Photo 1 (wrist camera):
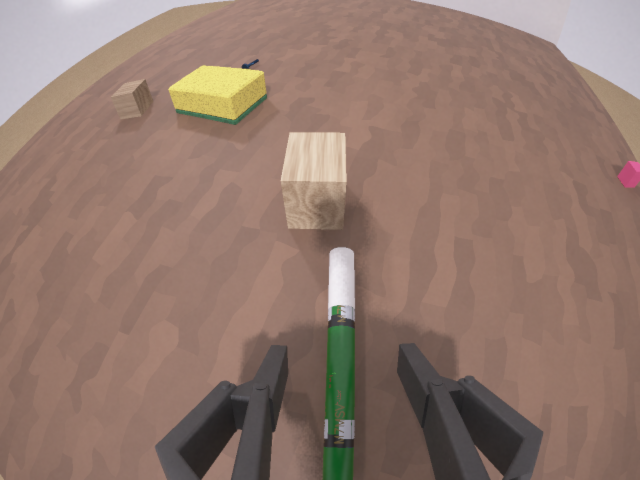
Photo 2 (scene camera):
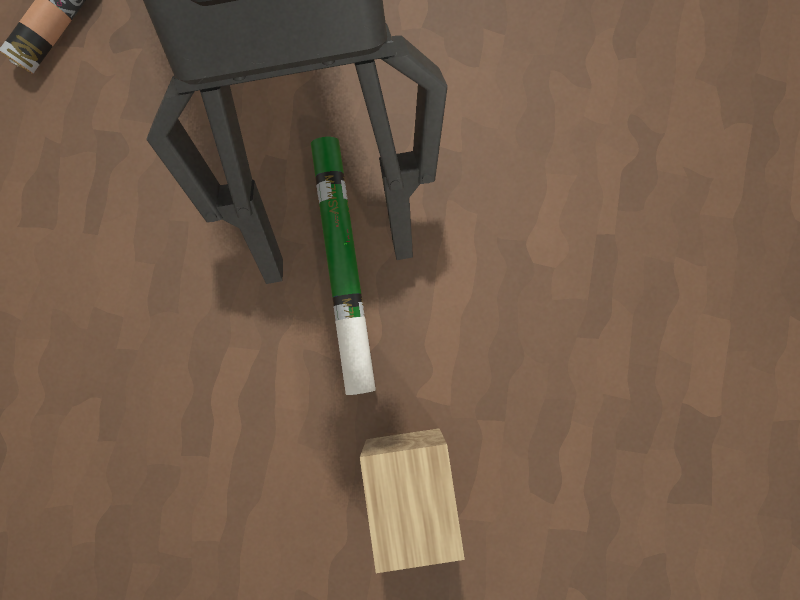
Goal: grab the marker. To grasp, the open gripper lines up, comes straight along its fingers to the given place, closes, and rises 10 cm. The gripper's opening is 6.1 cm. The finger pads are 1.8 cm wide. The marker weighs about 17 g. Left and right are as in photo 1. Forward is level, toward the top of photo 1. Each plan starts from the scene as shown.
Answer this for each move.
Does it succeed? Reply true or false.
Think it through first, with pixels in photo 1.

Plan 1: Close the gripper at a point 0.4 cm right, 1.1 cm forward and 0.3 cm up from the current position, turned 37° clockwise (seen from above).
Open fingertips: (307, 309) and (396, 370)
Their height above the table: 1.6 cm
Way in: clear.
The fingers overlap it by 0.8 cm from their tips.
They meet a corner or a slope.
That's too steep for friction to hold.
Answer: false

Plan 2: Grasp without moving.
Open fingertips: (287, 360) and (398, 358)
Their height above the table: 1.3 cm
Way in: clear.
The fingers overlap it by 1.2 cm from their tips.
Width at the pads: 1.5 cm
Once gripped, the pads press on it head-on.
Weight: about 17 g
Center of mass: (340, 357)
The pads can hold that.
Answer: true

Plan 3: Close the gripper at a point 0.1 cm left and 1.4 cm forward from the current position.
Open fingertips: (287, 337) and (394, 335)
Their height above the table: 1.3 cm
Way in: clear.
The fingers overlap it by 1.1 cm from their tips.
Width at the pads: 1.5 cm
Once gripped, the pads press on it head-on.
Weight: about 17 g
Center of mass: (340, 357)
The pads can hold that.
Answer: true

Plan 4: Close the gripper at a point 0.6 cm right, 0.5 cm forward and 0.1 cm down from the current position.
Open fingertips: (298, 353) and (406, 350)
Their height above the table: 1.2 cm
Way in: clear.
The fingers overlap it by 1.3 cm from their tips.
Width at the pads: 1.5 cm
Once gripped, the pads press on it head-on.
Weight: about 17 g
Center of mass: (340, 357)
The pads can hold that.
Answer: true

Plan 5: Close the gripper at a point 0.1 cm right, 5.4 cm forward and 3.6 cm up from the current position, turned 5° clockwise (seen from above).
Open fingertips: (287, 239) and (402, 246)
Their height above the table: 4.9 cm
Way in: clear.
Between the pads: nothing. They close 3.5 cm short of it.
Answer: false

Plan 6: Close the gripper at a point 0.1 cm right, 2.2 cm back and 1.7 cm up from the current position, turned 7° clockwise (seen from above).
Open fingertips: (285, 388) and (410, 399)
Their height above the table: 3.0 cm
Way in: clear.
Between the pads: nothing. They close 1.1 cm short of it.
Answer: false
